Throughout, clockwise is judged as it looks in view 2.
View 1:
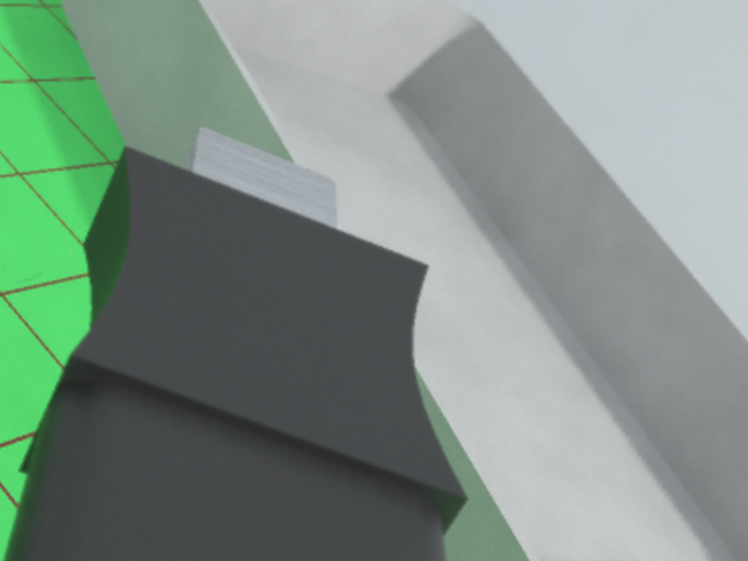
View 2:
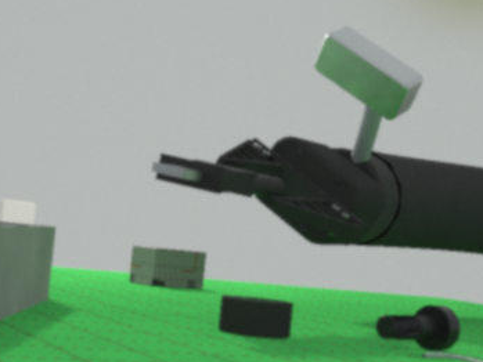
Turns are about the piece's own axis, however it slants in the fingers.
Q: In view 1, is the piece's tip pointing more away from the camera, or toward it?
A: away
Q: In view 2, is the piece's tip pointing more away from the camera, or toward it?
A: toward
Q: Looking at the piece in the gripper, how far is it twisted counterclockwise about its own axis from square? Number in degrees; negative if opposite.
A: 24
